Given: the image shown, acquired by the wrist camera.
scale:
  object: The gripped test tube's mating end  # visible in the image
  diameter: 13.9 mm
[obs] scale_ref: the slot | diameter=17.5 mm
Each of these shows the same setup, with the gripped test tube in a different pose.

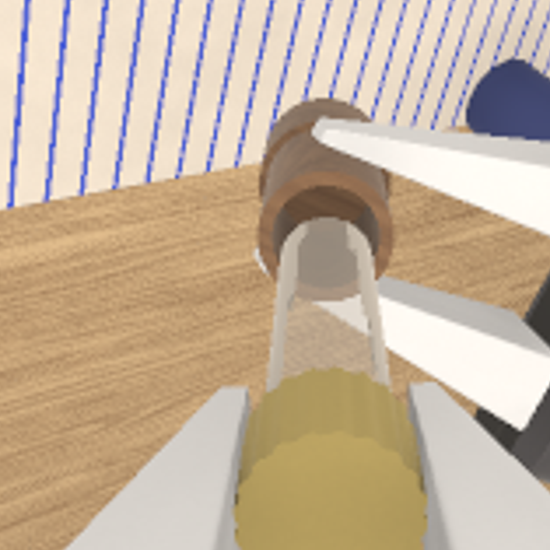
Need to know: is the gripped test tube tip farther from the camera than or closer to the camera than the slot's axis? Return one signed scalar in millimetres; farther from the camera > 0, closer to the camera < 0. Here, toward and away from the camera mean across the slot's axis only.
0.0
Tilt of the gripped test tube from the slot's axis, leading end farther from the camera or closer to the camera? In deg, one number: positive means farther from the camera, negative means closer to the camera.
0
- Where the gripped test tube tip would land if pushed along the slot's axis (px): (326, 237)
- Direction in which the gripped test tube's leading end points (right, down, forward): [-0.04, -0.30, 0.95]
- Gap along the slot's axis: 11.1 mm

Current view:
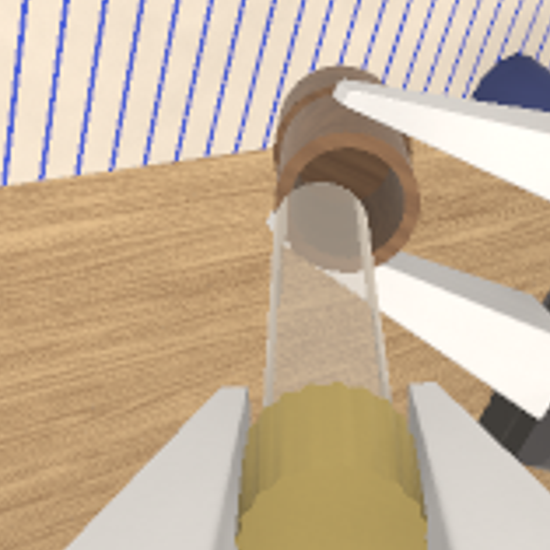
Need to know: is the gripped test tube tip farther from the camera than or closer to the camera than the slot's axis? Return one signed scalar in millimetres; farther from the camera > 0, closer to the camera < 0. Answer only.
2.0
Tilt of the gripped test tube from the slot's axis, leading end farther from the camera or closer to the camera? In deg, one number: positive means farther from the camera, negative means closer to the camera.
-7
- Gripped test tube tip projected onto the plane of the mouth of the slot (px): (320, 217)
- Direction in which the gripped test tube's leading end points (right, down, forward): [-0.05, -0.41, 0.91]
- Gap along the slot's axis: 2.9 mm

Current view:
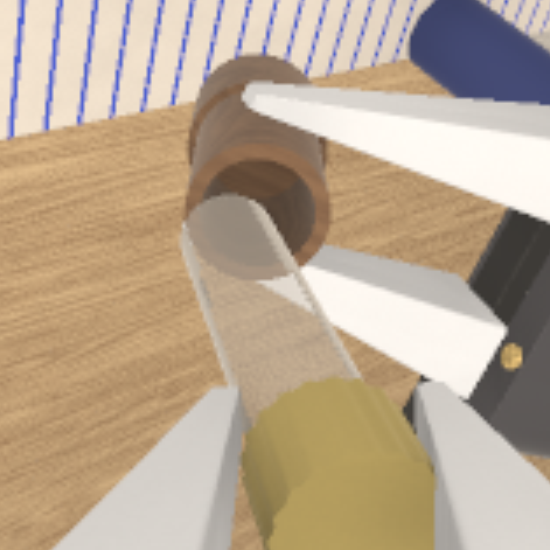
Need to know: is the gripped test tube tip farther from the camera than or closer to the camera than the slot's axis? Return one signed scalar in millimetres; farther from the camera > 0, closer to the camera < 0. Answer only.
2.4
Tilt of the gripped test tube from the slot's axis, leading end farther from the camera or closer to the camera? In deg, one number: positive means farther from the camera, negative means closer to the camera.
0
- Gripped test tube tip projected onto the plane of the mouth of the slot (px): (227, 227)
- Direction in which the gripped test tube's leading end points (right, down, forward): [-0.28, -0.37, 0.89]
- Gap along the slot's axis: 3.9 mm

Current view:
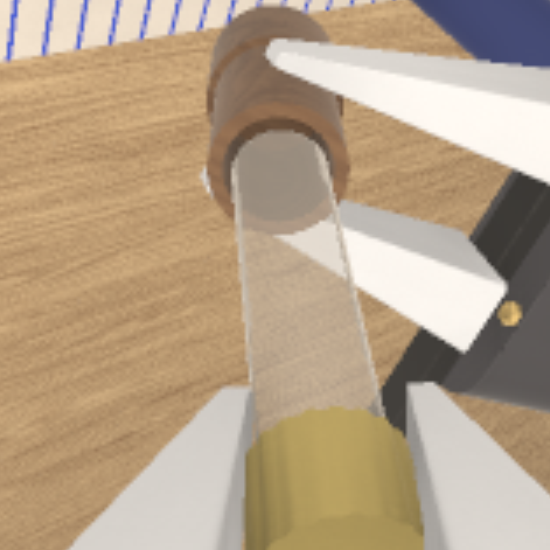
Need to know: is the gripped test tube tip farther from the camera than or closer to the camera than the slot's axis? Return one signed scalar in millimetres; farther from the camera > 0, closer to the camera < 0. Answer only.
-4.4
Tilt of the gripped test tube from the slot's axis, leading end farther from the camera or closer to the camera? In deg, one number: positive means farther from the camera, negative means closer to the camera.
-9
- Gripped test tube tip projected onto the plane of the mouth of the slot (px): (278, 143)
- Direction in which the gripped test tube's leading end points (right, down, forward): [-0.15, -0.56, 0.81]
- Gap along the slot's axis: 10.8 mm

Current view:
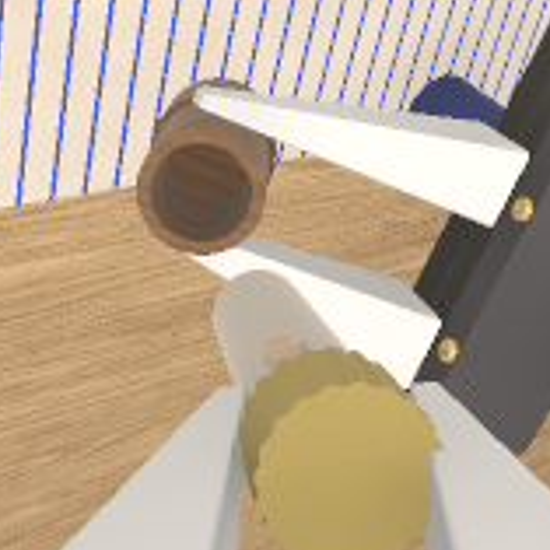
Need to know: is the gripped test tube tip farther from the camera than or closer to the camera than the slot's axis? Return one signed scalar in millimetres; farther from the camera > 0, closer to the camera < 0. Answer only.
10.6
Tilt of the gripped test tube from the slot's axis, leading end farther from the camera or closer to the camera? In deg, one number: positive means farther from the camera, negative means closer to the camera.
9
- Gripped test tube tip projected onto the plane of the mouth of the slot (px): (261, 263)
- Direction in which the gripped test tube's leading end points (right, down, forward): [-0.21, -0.13, 0.97]
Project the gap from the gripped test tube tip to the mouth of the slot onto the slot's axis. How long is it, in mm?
Can't tell exactly when looking along the axis: probably 17 to 37 mm. A side view would settle it.

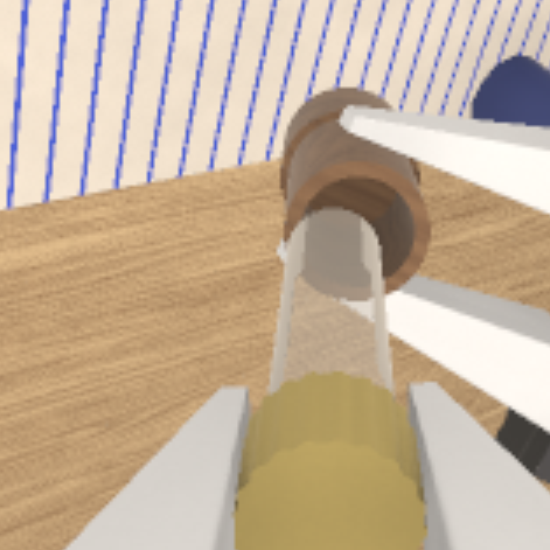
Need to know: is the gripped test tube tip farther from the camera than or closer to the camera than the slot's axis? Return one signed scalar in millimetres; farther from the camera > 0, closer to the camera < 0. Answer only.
2.3
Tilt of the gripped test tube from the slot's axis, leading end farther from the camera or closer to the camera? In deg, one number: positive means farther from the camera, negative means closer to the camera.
-2
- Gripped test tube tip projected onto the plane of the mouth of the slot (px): (333, 249)
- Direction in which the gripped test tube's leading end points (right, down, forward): [-0.02, -0.33, 0.94]
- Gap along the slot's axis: 0.4 mm

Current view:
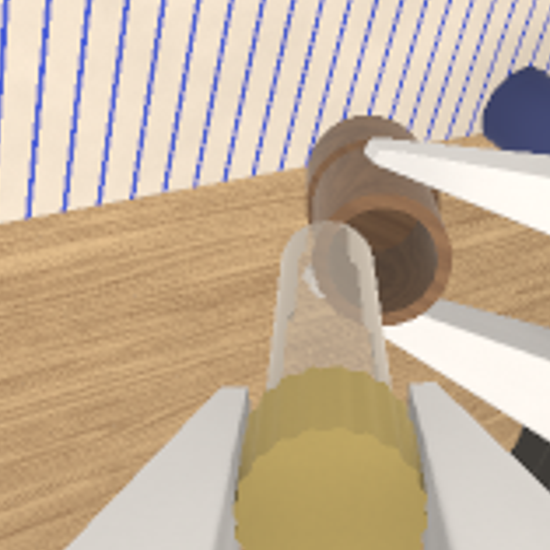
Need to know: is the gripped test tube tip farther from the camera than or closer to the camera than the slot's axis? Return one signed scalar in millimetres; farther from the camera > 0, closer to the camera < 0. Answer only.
-2.6
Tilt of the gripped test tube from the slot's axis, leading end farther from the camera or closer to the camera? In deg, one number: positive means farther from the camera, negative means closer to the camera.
1
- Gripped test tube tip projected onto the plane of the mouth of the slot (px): (326, 251)
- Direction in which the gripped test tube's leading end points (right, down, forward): [-0.04, -0.29, 0.96]
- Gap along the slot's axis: 6.1 mm

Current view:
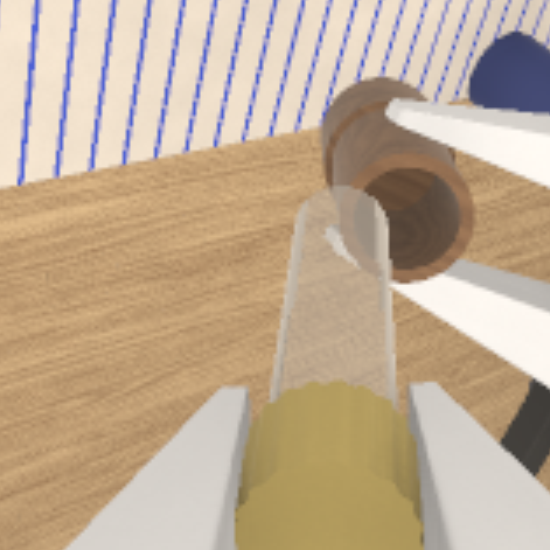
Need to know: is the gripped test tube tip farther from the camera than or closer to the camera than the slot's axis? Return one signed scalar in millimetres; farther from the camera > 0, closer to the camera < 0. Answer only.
-5.3
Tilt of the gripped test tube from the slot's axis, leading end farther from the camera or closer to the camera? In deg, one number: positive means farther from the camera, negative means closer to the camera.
-4
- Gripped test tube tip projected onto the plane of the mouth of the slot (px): (338, 203)
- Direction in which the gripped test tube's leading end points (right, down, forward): [0.00, -0.40, 0.92]
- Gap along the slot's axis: 12.2 mm
